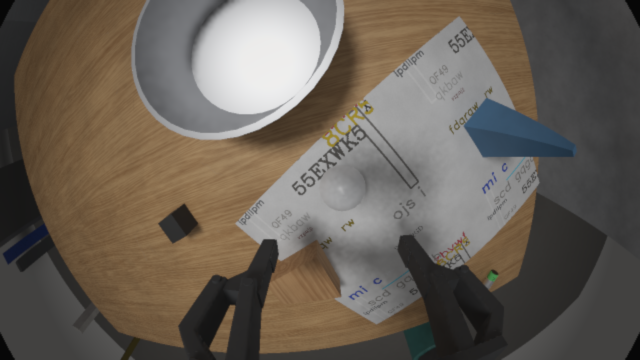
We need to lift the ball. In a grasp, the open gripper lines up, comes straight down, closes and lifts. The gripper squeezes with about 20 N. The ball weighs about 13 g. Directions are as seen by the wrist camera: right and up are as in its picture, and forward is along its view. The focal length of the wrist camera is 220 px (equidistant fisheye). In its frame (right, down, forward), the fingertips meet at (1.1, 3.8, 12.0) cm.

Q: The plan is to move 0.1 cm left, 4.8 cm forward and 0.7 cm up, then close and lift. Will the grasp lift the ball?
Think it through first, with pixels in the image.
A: Open fingertips: (288, 219) and (377, 217)
Their height above the table: 1.9 cm
Way in: clear.
Between the pads: nothing. They close 0.2 cm to the side of it.
Answer: No.

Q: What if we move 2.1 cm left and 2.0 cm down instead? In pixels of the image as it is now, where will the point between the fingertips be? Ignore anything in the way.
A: (303, 278)

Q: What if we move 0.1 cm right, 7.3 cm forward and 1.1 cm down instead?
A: (333, 233)
